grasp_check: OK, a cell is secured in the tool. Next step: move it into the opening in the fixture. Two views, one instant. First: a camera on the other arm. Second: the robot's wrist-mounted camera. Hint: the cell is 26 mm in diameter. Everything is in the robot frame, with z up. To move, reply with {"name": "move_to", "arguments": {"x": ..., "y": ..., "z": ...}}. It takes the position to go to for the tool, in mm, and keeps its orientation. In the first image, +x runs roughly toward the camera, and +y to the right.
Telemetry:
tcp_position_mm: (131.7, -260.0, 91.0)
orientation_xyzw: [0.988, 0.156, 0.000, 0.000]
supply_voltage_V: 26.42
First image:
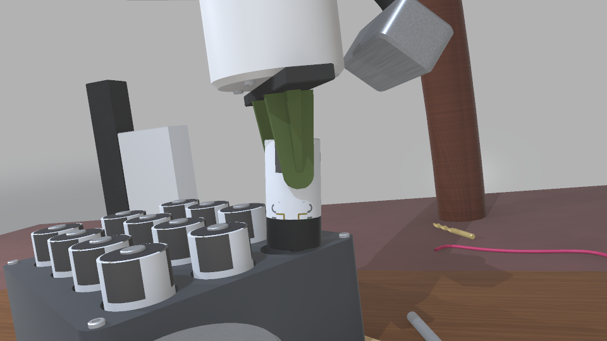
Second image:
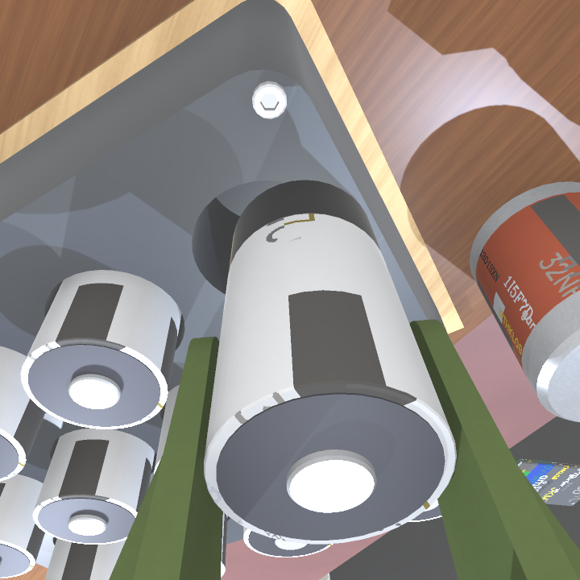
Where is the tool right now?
(131.7, -260.0, 91.0)
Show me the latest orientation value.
[0.988, 0.156, 0.000, 0.000]
